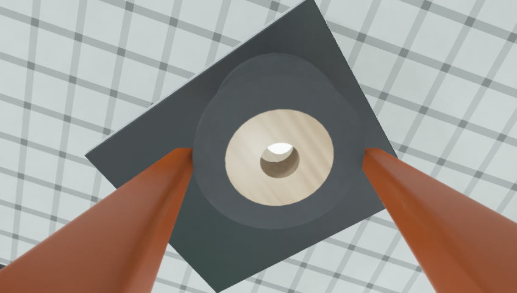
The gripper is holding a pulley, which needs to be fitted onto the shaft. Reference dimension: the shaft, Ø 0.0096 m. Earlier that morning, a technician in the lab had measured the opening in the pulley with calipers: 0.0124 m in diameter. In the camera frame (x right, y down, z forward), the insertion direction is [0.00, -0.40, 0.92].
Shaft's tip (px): (279, 141)
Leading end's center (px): (275, 146)
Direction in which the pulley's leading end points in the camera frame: [-0.08, -0.44, 0.89]
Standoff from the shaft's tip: 4 mm
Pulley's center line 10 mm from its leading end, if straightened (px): (277, 158)
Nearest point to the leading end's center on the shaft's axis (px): (280, 146)

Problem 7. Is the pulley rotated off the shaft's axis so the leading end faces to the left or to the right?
Left

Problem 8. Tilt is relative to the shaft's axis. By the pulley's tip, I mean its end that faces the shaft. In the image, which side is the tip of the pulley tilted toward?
Left

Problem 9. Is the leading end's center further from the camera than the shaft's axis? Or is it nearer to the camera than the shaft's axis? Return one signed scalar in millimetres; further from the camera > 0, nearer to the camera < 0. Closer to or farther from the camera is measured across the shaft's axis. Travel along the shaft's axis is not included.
0
